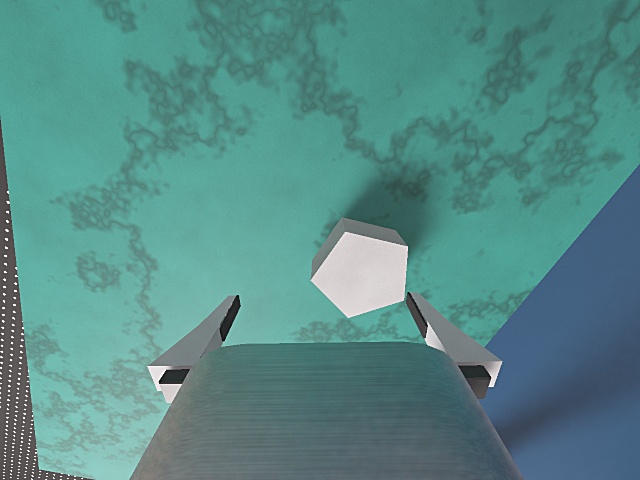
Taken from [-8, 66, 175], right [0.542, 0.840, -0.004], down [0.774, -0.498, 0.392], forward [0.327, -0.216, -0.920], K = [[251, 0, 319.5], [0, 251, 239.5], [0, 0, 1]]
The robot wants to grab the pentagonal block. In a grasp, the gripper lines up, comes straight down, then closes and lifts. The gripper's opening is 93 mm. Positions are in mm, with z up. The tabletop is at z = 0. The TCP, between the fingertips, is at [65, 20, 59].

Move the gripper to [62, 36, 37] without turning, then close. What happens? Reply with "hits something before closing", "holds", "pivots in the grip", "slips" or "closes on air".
closes on air

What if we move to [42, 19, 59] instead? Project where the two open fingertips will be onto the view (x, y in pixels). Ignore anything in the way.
[210, 272] and [385, 269]

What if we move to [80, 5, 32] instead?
[249, 301] and [384, 299]

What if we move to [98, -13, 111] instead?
[195, 457] and [406, 455]

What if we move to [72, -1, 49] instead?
[226, 314] and [375, 312]

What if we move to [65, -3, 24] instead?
[228, 285] and [360, 282]

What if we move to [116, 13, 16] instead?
[291, 316] and [409, 314]

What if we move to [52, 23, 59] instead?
[228, 282] and [400, 279]
